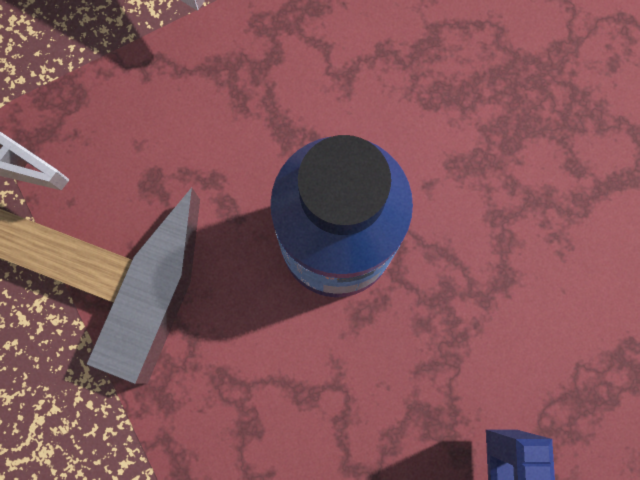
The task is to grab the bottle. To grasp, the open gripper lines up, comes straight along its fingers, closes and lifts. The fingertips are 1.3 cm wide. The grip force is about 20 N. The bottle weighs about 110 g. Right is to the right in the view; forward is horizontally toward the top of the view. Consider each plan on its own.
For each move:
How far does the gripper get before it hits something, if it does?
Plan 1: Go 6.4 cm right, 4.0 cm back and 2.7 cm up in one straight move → All the way
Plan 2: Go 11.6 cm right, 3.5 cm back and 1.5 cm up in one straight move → About 8.6 cm
